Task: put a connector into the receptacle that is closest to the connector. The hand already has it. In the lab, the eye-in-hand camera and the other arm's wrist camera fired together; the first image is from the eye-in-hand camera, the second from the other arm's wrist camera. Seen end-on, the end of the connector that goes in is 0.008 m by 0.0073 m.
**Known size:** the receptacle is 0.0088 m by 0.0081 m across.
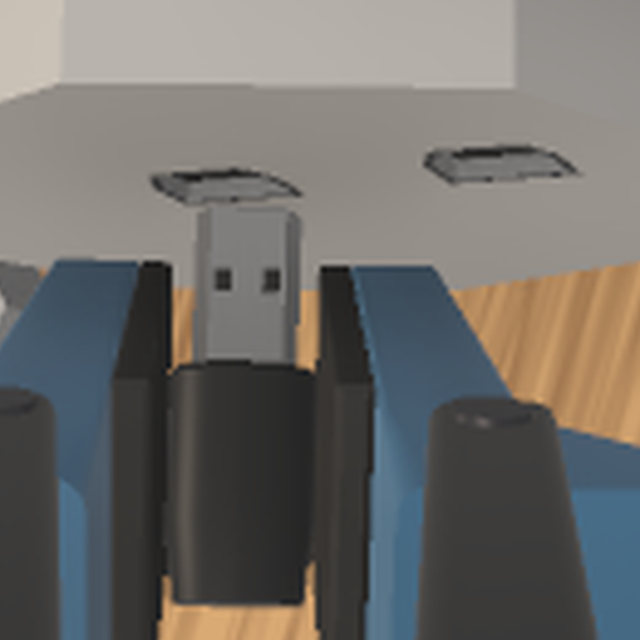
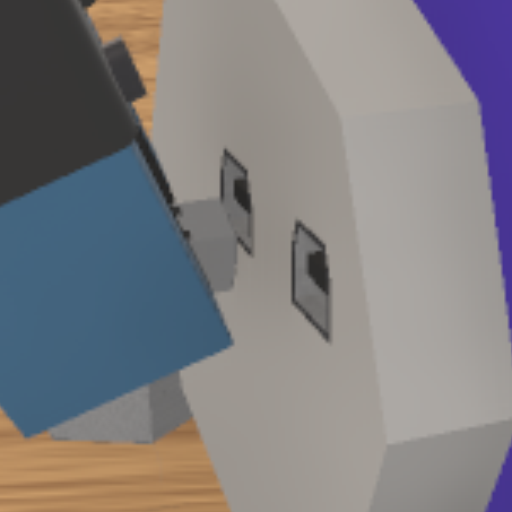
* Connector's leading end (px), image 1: [249, 215]
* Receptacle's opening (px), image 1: [219, 185]
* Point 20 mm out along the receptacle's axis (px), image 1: [213, 451]
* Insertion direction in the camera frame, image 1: [0.02, -0.99, 0.14]
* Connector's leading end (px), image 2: [226, 239]
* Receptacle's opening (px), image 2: [236, 199]
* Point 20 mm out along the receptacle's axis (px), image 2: [51, 228]
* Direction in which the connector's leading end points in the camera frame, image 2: [0.93, -0.19, 0.32]
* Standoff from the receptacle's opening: 1 mm
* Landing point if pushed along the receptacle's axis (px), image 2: [239, 237]
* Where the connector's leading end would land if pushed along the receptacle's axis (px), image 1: [249, 196]
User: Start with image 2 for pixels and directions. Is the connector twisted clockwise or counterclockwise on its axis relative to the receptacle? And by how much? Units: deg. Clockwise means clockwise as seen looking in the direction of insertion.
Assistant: 24 degrees clockwise
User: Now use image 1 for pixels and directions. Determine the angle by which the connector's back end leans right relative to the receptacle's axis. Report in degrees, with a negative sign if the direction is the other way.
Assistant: -1
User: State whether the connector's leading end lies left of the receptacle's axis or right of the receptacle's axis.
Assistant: Right
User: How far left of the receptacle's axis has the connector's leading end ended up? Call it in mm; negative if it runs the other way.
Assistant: -2
